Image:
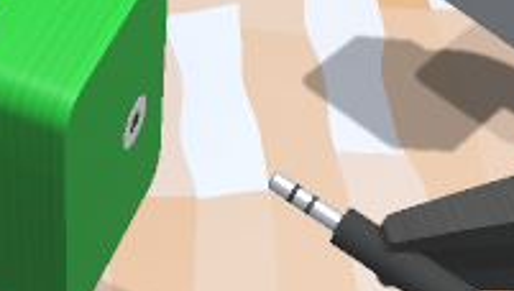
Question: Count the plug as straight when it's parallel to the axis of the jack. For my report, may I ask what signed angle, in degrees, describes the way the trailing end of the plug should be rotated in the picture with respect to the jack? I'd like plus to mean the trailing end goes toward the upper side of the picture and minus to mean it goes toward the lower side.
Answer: +13°
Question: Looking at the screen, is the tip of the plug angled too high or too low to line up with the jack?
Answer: Too high
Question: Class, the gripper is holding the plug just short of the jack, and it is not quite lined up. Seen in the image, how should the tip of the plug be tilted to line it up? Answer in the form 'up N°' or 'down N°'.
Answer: down 13°
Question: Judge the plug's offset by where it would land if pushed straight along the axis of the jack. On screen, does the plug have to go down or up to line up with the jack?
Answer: Up
